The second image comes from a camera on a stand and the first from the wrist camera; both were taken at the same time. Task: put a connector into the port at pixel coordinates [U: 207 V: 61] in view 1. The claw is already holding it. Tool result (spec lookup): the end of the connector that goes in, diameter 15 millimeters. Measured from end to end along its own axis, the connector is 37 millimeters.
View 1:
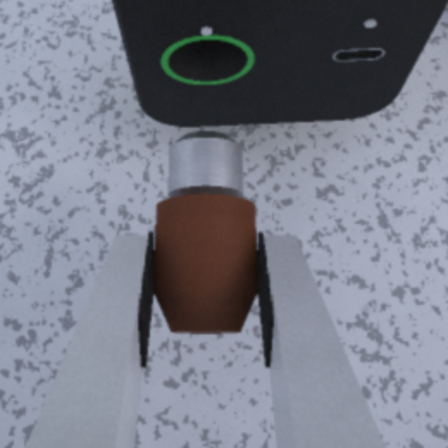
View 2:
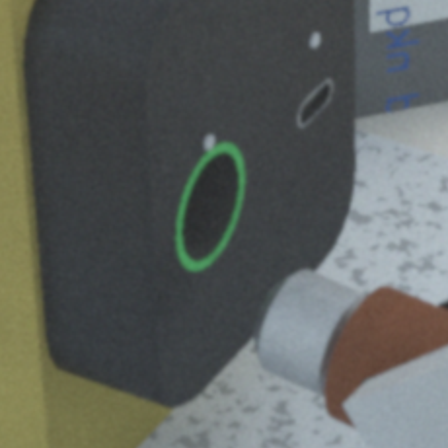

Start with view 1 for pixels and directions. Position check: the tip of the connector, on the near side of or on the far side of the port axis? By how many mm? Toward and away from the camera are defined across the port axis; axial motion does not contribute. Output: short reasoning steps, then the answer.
View 1: leading end at (205, 139), port at (207, 61)
View 2: leading end at (273, 314), port at (210, 206)
Let g be the gap along the axis, d the offset away from view 1's camera, and s the offset to the right in view 1
s ≈ -1.1 mm
In view 1 it looks 16.0 mm out along the axis: 0.85 g + 0.53 d = 16.0
In view 2 it looks 11.5 mm across the axis (down is positive): 0.78 d - 0.63 s = 11.5
Solving: g = 10.2 mm, d = 13.9 mm
Answer: far side, 13.9 mm
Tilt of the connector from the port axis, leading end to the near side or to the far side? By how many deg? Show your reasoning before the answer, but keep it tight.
Leading end at (205, 139)
30 mm back along its center line: (205, 292)
If it were straight, that would be at (212, 290)
The difference has a component of 2.4 px to the far side
At about 1.05 px/mm, that's 2.4 / 1.05 = 2.3 mm
Its tail end leans asin(2.3 / 30) = 4° that way, so its leading end points to the near side
Answer: near side, 4°
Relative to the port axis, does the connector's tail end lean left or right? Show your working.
Leading end at (205, 139)
30 mm back along its center line: (205, 292)
If it were straight, that would be at (212, 290)
The difference has a component of 6.6 px left
At about 5.44 px/mm, that's 6.6 / 5.44 = 1.2 mm
Its tail end leans asin(1.2 / 30) = 2° that way, so its leading end points right
Answer: left
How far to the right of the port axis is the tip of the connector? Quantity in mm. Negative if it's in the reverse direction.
-1.1
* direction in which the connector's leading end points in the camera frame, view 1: [0.00, -0.92, 0.40]
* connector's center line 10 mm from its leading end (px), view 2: (336, 341)
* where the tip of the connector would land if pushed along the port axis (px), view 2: (210, 294)
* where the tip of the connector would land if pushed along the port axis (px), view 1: (204, 96)
